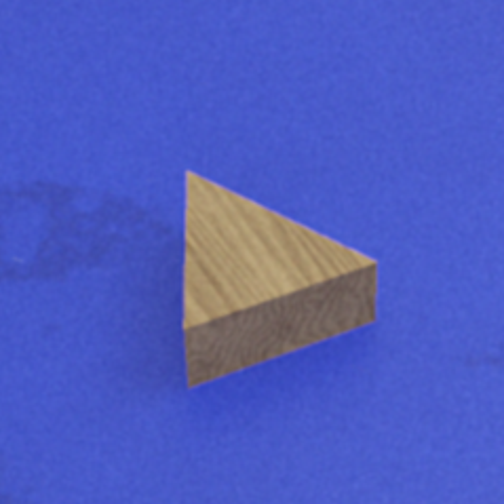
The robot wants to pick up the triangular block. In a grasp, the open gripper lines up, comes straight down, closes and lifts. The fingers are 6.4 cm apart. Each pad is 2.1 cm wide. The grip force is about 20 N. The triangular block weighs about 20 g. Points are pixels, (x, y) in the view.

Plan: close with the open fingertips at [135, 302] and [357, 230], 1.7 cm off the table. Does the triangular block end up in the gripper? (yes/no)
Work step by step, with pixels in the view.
Way in: clear.
The fingers overlap it by 0.4 cm from their tips.
Width at the pads: 4.6 cm
Once gripped, the pads press on it about 25° from head-on.
Weight: about 20 g
Center of mass: [250, 281], 0.2 cm horizontally from the middle of where it's gripped
The pads can hold that.
Answer: yes
